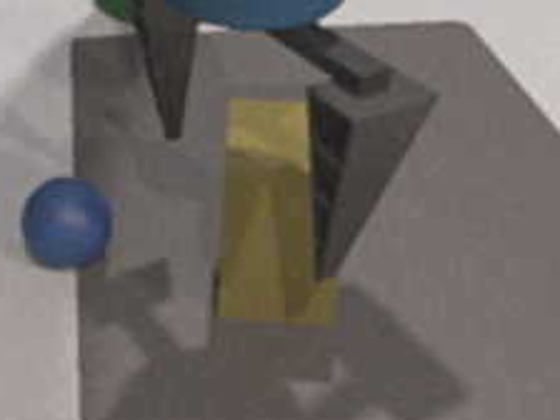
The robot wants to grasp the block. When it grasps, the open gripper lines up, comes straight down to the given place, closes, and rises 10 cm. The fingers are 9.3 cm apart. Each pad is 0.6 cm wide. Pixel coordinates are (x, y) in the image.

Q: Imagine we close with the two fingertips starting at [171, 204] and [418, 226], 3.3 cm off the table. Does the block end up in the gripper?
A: Yes
